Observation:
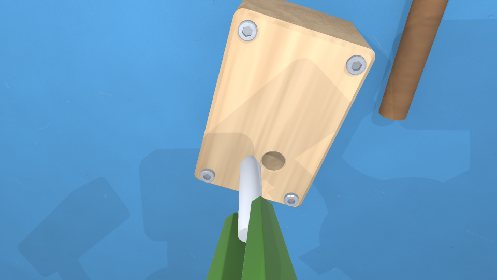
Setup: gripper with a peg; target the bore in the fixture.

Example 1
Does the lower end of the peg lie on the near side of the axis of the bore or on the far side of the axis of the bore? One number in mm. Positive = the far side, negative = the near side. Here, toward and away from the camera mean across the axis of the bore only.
-2
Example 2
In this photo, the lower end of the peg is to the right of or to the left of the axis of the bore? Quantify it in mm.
9 mm left
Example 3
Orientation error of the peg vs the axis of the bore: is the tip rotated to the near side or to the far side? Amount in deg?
5.9° to the near side
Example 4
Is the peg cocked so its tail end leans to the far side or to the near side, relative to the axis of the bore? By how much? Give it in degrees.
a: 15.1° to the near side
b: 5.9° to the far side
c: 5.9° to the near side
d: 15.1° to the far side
b
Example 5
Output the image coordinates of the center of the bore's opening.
x=273, y=162
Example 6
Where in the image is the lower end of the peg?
x=250, y=159
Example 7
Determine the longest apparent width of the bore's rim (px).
23
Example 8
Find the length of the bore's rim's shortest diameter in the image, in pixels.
19
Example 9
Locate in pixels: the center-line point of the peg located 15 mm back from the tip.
x=250, y=188
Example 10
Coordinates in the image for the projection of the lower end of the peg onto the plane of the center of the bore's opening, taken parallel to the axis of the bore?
x=250, y=156
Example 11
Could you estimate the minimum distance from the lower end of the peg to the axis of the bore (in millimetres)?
9
